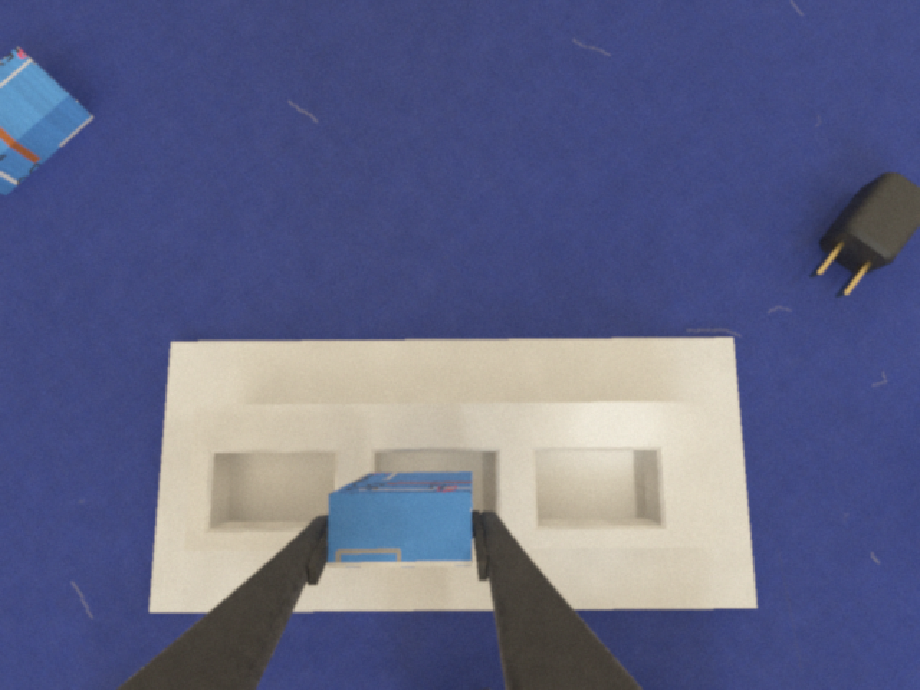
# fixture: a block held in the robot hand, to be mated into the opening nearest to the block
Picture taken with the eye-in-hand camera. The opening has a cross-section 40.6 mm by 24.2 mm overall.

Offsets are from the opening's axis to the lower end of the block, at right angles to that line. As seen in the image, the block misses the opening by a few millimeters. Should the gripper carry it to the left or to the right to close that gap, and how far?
To the right, 4.3 mm
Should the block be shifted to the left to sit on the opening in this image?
No
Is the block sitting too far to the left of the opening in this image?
Yes
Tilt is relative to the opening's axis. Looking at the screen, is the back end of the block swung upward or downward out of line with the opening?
downward
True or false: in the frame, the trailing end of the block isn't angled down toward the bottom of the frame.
False
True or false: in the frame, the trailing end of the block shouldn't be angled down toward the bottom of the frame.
True
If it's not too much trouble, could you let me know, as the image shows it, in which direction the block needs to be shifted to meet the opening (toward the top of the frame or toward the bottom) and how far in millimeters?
Toward the top of the frame, 2.6 mm
